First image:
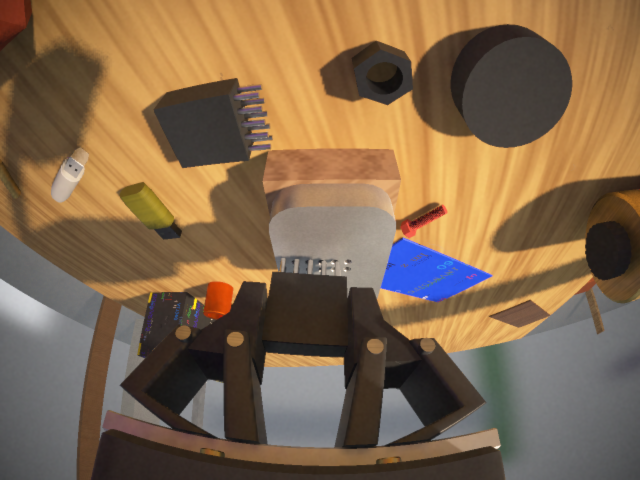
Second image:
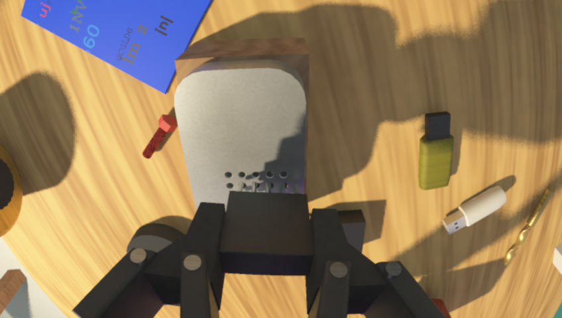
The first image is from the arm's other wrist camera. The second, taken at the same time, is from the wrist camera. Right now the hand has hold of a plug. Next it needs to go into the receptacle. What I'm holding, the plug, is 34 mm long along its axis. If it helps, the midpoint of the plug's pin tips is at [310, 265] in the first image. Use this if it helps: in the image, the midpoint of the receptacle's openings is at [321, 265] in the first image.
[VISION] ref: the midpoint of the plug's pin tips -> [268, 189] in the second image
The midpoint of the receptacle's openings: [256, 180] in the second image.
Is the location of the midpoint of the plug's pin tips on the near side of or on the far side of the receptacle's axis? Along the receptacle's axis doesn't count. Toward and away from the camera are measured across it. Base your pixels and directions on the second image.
Far side
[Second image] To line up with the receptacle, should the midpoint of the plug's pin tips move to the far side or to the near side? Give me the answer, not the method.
Near side
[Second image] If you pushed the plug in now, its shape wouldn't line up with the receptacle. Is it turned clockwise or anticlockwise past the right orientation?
It's turned clockwise past it.
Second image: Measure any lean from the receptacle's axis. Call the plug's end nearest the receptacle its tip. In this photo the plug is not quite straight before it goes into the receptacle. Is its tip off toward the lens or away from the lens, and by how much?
Toward the lens, 2°
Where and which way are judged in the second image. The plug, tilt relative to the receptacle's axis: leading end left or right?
Left
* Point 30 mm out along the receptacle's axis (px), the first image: [321, 337]
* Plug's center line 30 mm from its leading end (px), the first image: [305, 338]
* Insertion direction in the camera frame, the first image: [0.01, -0.77, 0.64]
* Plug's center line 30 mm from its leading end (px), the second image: [266, 253]
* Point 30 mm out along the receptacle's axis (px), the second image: [248, 240]
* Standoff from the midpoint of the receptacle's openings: 0.0017 m
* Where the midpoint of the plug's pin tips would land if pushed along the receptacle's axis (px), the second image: [268, 186]
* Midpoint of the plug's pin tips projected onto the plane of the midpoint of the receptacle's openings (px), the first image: [310, 261]
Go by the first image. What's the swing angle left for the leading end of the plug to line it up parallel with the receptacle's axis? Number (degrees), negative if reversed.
2
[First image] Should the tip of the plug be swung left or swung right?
It should be swung left.
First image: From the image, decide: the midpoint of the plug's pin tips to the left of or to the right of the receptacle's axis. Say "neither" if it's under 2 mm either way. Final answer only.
Left
